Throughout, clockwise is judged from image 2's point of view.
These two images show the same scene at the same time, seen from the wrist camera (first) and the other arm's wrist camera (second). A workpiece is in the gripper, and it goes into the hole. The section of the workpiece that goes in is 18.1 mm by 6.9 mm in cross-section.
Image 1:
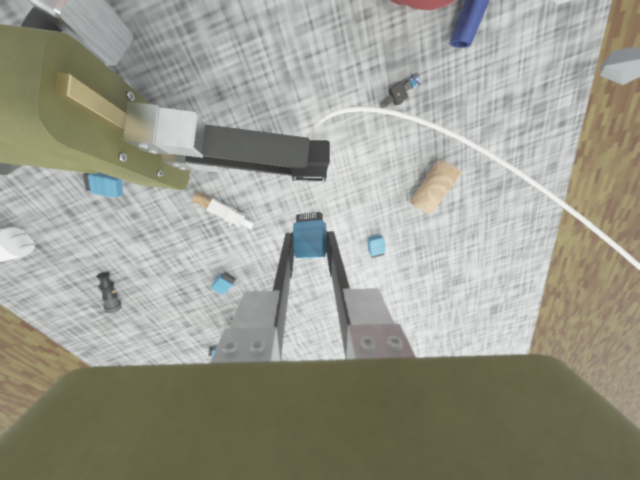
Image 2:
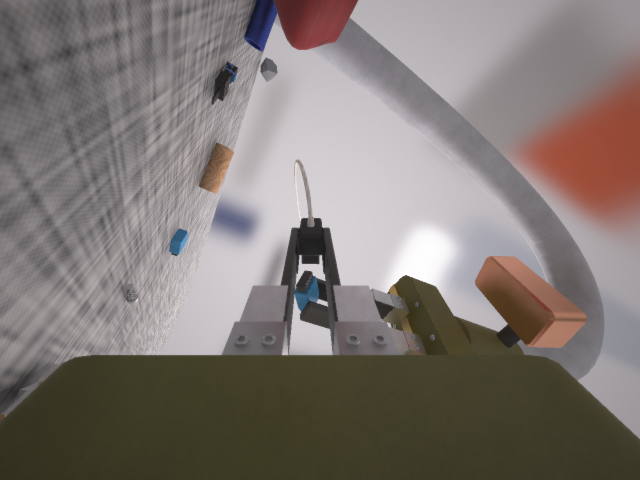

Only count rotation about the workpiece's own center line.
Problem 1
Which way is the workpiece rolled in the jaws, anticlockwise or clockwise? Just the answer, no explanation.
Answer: clockwise
